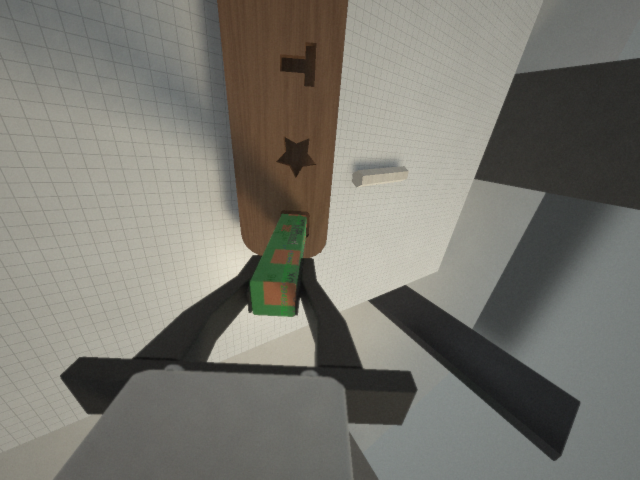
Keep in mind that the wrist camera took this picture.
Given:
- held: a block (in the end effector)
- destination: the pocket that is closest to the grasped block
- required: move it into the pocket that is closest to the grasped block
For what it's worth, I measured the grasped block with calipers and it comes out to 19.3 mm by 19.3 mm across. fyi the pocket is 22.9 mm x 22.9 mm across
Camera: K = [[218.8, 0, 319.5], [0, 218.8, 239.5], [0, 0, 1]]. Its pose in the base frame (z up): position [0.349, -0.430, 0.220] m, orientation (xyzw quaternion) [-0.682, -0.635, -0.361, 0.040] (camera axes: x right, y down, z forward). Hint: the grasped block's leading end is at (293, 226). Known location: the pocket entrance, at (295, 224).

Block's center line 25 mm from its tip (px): (289, 240)
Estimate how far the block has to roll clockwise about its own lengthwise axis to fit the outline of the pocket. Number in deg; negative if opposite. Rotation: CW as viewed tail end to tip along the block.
0
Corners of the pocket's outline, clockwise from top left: (280, 209), (310, 211), (308, 238), (280, 236)
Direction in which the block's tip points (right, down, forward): [0.00, -0.44, 0.90]
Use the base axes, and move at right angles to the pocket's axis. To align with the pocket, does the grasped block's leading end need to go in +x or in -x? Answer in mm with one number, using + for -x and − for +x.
-0.7
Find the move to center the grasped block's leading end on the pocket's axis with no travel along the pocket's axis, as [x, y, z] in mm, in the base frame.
[0.7, 0.3, 0.2]
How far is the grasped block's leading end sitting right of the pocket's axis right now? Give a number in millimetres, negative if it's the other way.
-0.5
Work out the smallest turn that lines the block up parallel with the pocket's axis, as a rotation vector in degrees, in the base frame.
[0, 0, 0]
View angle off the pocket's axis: 23°
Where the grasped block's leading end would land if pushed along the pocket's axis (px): (294, 223)
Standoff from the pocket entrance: 4.9 mm
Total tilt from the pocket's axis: 0°
